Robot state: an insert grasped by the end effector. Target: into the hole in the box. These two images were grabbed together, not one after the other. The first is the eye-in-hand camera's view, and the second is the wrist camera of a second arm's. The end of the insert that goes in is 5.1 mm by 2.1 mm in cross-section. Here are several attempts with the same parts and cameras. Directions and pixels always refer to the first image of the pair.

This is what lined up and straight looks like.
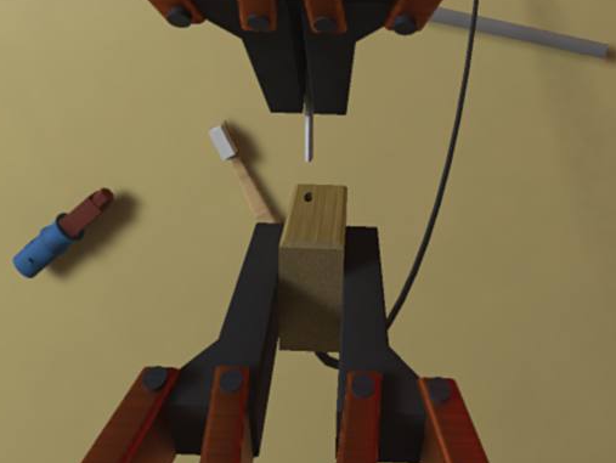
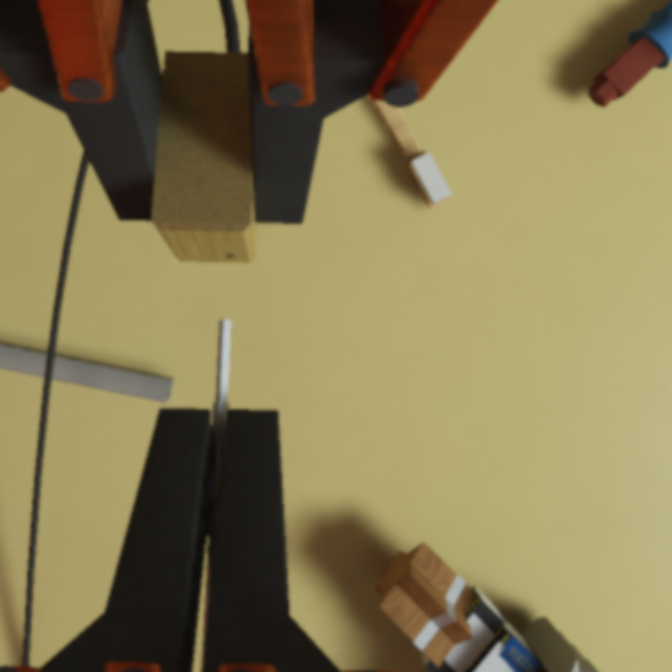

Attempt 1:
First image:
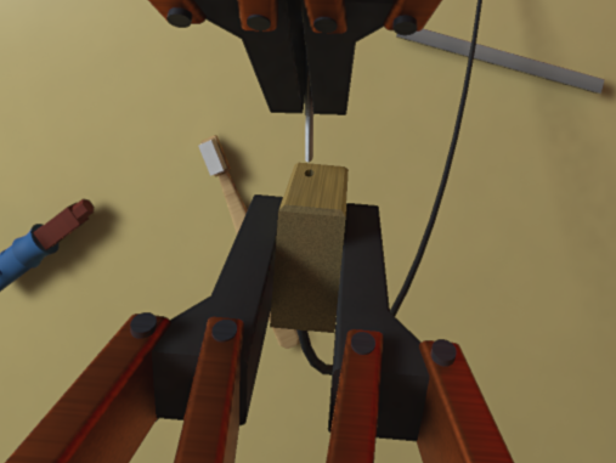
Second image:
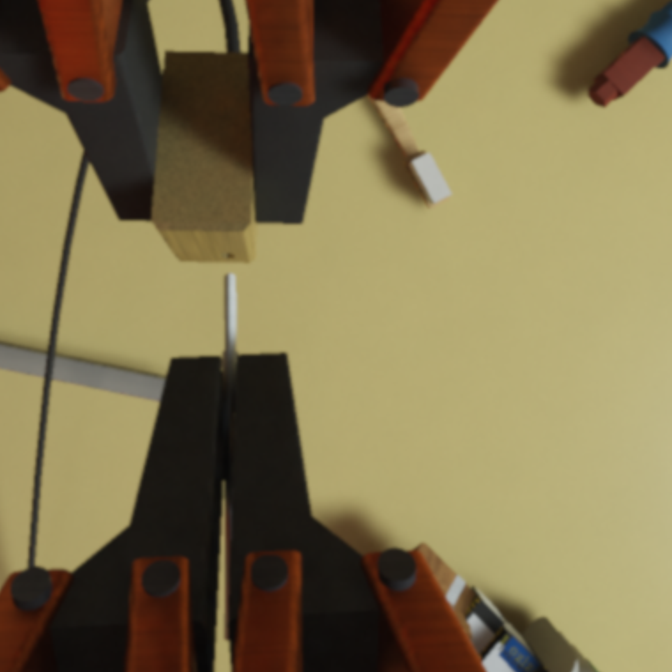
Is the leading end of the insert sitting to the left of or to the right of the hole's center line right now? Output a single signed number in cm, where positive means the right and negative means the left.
0.0

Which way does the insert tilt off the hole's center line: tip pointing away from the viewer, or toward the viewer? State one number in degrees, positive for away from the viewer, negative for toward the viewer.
6

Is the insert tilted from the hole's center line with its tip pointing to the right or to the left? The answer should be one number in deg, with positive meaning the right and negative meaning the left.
4

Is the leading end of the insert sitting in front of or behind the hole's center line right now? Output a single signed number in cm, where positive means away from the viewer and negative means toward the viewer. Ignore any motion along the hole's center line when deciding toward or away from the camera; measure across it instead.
0.1
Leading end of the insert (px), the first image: (309, 158)
